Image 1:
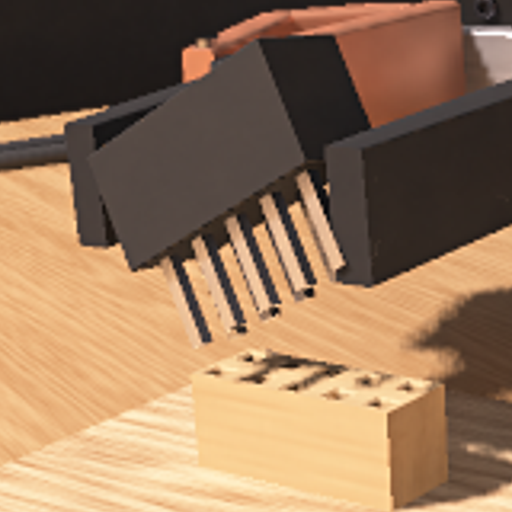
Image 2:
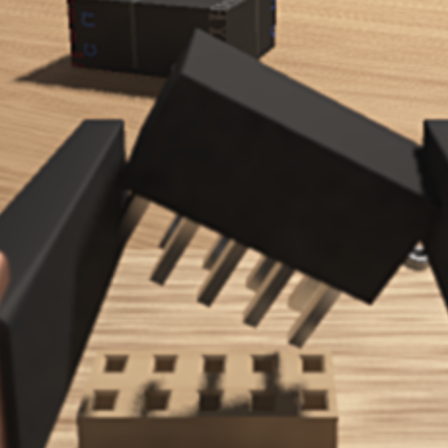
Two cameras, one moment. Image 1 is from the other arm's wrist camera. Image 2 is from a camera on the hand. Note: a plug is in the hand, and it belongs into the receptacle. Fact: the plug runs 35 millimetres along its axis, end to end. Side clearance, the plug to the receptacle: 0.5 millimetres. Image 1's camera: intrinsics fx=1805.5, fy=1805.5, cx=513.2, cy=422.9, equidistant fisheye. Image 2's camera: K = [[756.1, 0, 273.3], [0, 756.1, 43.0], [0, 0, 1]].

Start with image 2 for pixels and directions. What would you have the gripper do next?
Swing the plug's top 28° left and 9° to the far side, pivoting on its lower end. Move the plug 6.0 mm to the near side. Then guide it straight in.
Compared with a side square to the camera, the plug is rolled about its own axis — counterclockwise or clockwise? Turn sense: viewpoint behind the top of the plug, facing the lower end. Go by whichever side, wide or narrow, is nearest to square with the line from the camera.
counterclockwise
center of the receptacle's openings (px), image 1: (314, 378)
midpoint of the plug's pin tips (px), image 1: (288, 303)
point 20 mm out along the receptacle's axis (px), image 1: (306, 253)
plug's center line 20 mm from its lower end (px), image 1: (240, 181)
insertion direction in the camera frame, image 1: [0.03, 0.94, 0.34]
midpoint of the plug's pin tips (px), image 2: (206, 282)
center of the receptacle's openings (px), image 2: (211, 381)
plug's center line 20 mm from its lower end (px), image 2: (267, 188)
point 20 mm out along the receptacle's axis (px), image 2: (207, 269)
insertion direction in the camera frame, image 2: [0.00, 0.96, 0.28]
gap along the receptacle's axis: 13.8 mm
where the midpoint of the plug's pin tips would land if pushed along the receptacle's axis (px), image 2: (208, 355)
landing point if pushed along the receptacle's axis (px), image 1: (294, 390)
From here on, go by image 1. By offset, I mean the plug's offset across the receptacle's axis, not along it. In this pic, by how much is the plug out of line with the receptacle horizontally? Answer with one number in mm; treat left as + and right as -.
+3.2 mm
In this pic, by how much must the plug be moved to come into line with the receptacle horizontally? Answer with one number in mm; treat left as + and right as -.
-3.2 mm
